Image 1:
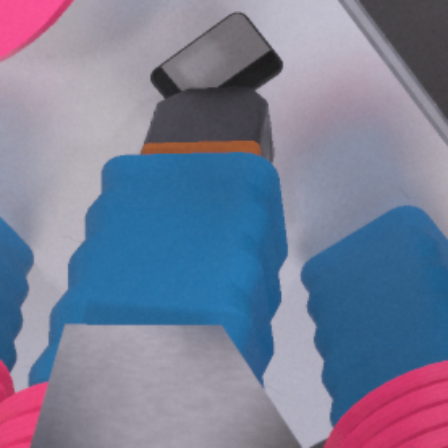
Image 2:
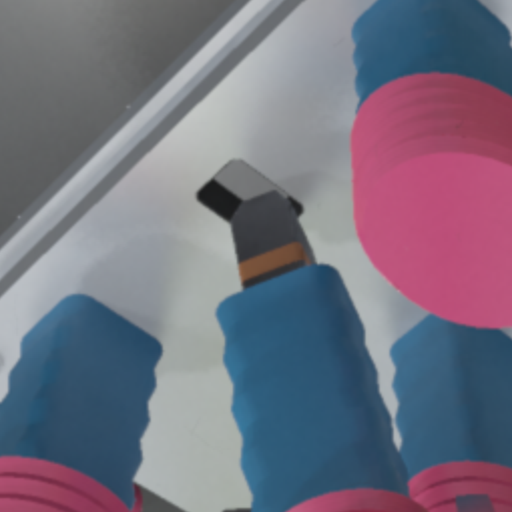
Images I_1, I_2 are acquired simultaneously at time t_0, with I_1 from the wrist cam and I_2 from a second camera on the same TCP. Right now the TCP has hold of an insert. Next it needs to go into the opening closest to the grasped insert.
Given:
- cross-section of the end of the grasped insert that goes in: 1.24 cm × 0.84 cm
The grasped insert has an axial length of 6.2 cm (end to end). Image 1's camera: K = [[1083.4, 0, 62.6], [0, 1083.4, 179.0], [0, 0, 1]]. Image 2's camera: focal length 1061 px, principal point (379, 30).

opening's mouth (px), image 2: (250, 203)
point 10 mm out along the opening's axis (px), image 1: (220, 108)
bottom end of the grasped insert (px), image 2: (267, 214)
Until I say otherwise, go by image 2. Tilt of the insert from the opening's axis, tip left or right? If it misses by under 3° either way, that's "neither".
left
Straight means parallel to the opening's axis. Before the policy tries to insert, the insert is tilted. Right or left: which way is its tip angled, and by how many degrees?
Left, 13 degrees
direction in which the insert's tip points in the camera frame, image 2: [-0.25, -0.57, 0.78]
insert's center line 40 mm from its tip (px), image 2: (329, 477)
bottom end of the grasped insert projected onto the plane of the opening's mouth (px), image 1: (219, 92)
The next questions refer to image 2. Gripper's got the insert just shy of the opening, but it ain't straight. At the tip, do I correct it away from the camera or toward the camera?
Away
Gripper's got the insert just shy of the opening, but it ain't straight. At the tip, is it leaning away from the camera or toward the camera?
Toward
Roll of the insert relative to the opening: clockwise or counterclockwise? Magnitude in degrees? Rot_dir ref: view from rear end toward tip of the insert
clockwise, 29°
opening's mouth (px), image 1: (216, 71)
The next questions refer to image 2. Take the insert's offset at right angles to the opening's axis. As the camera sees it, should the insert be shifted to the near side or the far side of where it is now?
the far side
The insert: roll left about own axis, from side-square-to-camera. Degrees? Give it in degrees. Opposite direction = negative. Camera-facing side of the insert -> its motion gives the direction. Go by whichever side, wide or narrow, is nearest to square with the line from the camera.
9
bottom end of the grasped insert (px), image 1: (220, 106)
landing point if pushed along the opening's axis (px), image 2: (268, 197)
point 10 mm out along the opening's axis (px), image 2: (245, 247)
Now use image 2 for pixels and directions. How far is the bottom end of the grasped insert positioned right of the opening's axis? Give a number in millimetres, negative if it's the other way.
2
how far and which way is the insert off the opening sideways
2 mm right
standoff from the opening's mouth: 4 mm
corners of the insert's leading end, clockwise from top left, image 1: (183, 88), (252, 85), (257, 124), (190, 125)
